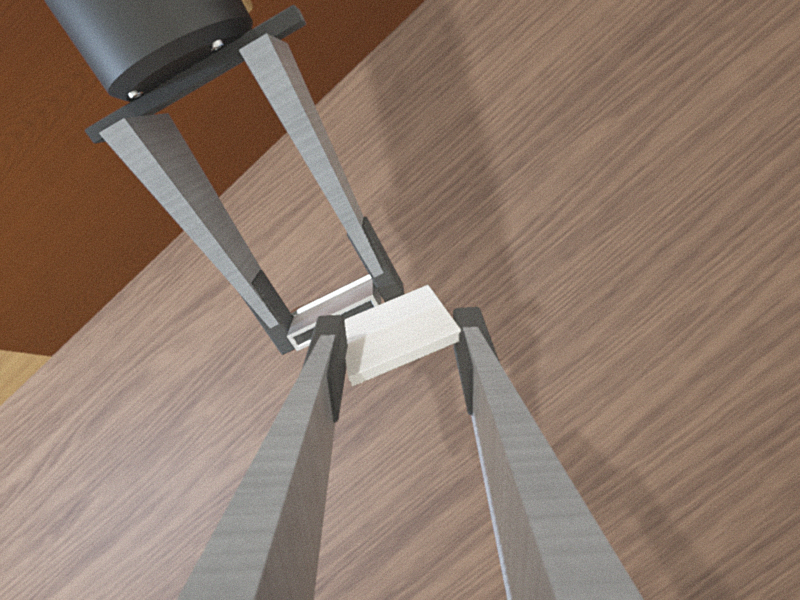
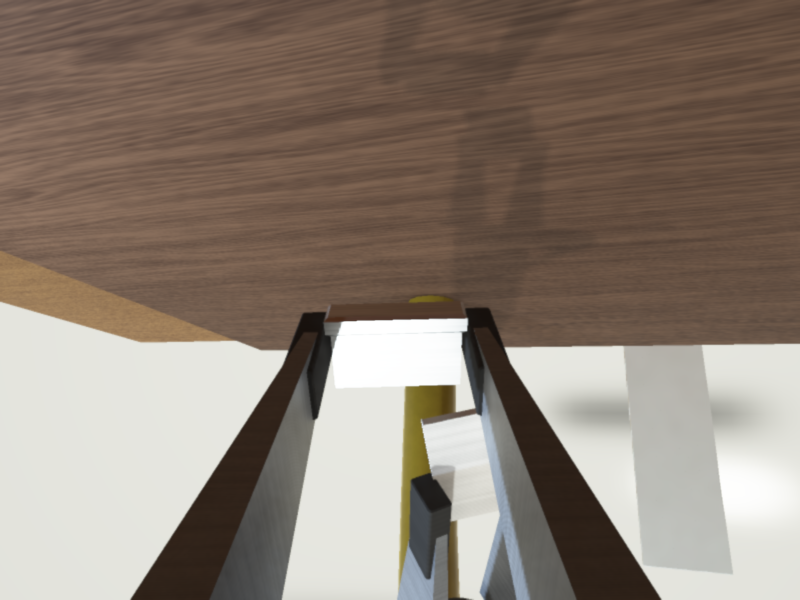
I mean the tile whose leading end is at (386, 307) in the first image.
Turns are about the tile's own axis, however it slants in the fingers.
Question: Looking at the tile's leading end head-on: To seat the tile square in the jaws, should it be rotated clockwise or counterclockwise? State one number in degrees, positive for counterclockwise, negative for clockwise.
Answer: 18
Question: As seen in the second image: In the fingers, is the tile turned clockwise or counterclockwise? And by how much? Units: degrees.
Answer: Clockwise, 18°
